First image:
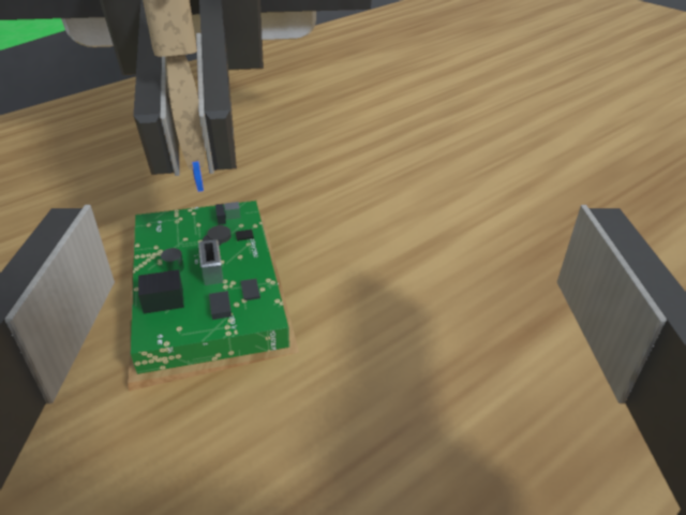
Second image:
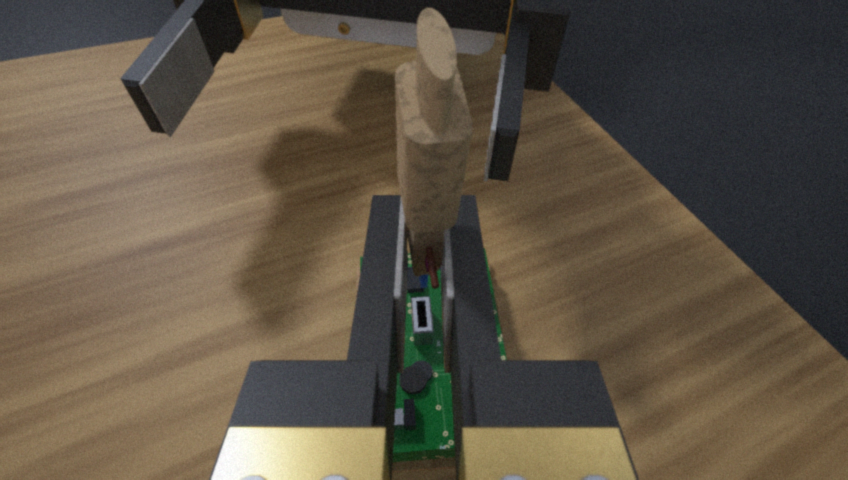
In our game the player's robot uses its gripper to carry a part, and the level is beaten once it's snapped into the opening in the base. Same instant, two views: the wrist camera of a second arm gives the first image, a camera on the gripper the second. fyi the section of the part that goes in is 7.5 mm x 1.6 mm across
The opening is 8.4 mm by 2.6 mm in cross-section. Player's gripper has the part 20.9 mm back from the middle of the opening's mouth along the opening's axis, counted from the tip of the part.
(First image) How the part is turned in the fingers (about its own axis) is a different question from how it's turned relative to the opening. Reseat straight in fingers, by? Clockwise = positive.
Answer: +8.8°
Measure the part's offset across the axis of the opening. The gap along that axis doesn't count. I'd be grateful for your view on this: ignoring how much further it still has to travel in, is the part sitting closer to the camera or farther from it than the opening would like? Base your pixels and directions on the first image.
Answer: farther
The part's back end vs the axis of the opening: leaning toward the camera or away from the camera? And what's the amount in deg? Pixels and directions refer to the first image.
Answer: away, 9.7°
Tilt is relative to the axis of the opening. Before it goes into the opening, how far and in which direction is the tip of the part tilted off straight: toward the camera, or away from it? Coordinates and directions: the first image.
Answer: 9.7° toward the camera
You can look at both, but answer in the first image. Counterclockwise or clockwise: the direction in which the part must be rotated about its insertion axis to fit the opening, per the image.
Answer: clockwise
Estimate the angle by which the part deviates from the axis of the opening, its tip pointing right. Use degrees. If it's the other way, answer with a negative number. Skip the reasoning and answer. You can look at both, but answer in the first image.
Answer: 1.3
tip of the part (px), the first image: (199, 186)
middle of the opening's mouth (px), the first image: (209, 251)
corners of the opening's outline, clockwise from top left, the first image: (203, 243), (212, 242), (215, 260), (206, 262)
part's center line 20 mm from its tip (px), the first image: (185, 111)
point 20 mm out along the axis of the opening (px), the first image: (200, 193)
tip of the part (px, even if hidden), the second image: (421, 275)
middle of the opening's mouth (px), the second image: (421, 313)
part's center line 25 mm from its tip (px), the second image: (424, 221)
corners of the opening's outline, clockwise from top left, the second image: (416, 300), (425, 300), (427, 327), (418, 327)
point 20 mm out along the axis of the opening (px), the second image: (420, 272)
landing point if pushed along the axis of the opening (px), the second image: (422, 318)
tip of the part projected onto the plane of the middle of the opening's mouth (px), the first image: (208, 248)
